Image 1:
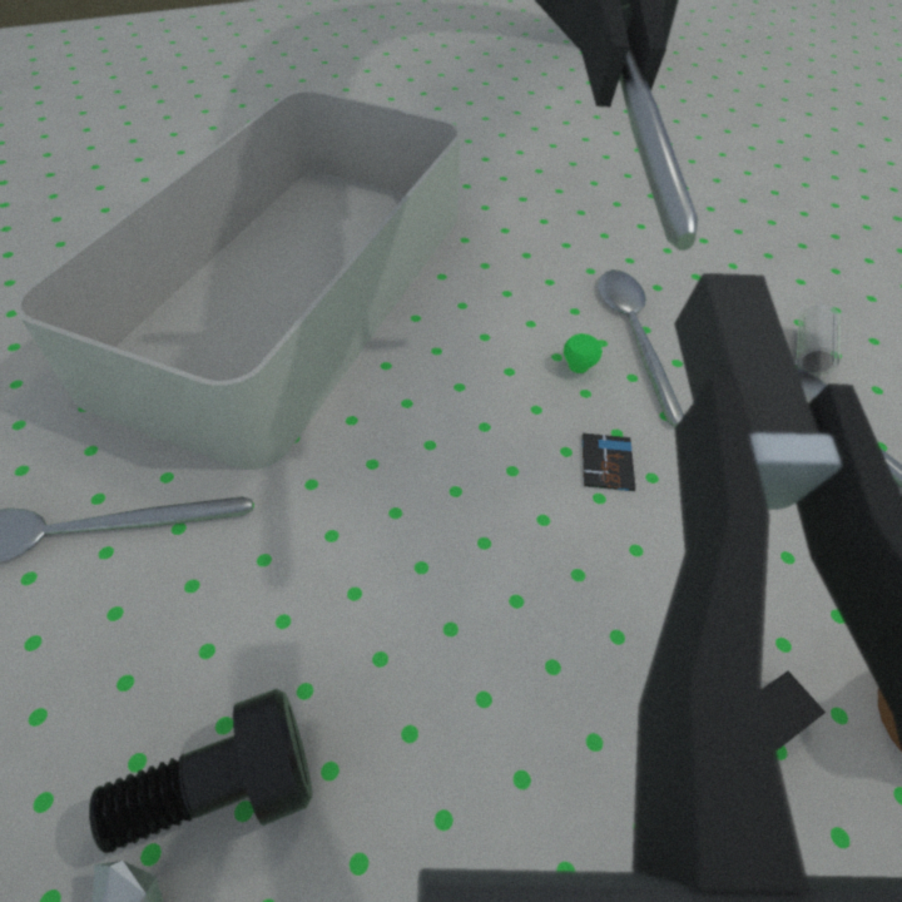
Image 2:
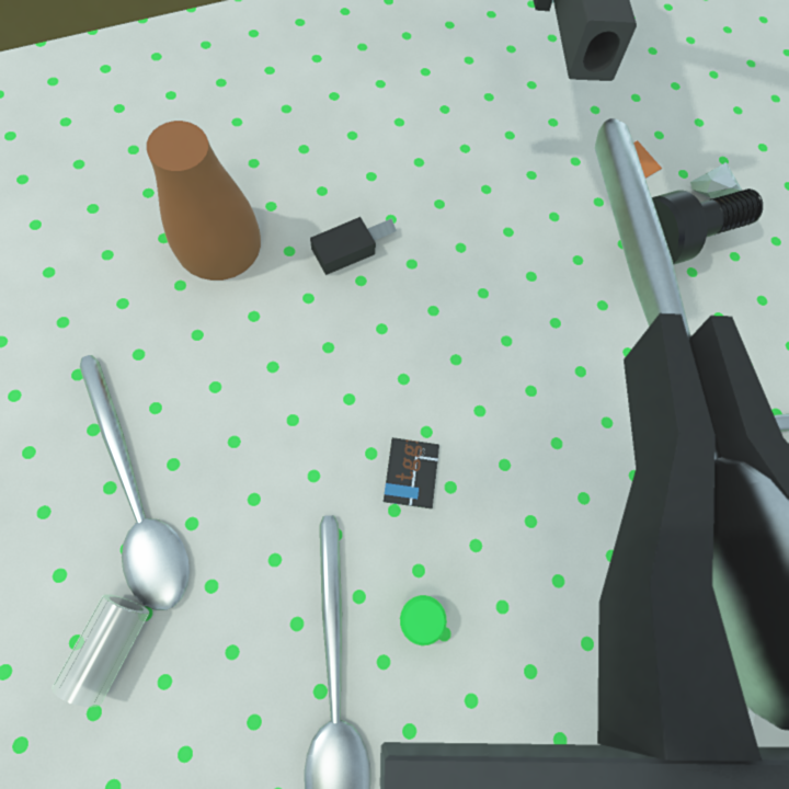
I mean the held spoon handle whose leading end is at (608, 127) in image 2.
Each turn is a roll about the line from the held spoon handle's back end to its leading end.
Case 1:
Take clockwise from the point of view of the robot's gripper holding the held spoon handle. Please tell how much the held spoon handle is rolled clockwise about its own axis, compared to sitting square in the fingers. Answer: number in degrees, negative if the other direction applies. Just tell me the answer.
+11

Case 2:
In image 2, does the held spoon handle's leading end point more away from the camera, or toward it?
away

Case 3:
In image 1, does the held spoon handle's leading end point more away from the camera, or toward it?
toward

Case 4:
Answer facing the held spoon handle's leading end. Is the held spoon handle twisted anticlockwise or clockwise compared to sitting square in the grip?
anticlockwise
